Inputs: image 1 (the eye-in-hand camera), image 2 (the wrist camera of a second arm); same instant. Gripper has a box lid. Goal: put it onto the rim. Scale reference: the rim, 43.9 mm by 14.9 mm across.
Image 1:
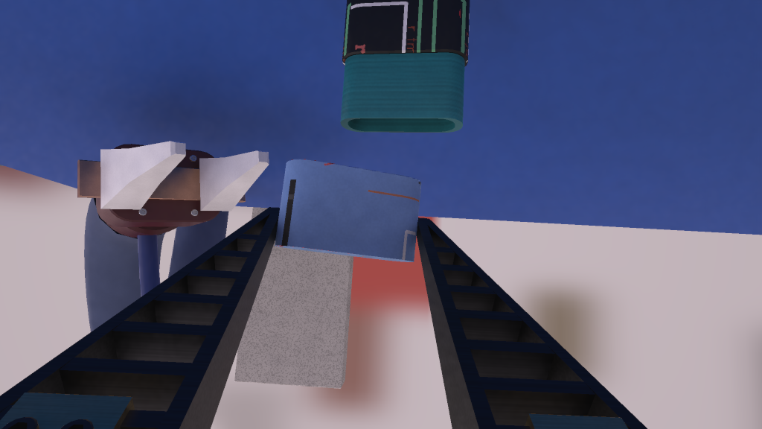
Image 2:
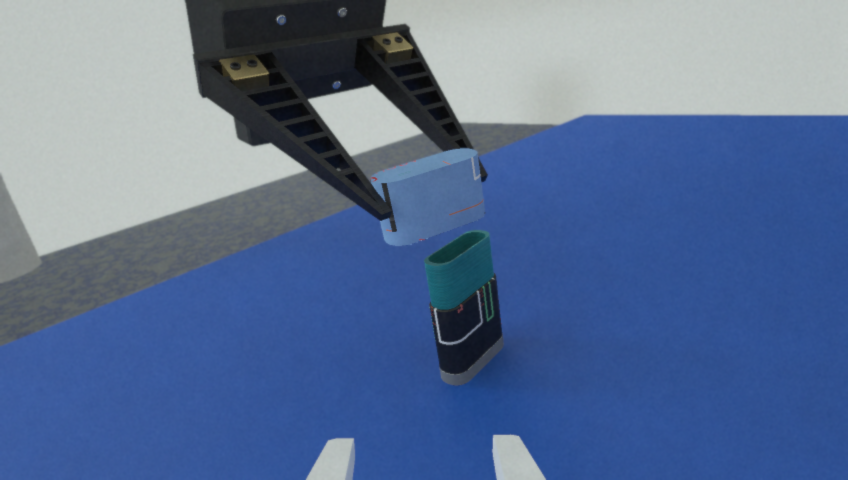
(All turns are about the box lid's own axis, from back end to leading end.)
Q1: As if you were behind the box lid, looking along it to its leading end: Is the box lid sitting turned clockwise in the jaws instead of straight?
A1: yes
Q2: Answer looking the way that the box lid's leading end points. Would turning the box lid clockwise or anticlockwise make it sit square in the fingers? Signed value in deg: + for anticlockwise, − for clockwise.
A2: 11.9
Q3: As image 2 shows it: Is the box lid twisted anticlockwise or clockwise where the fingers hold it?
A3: clockwise
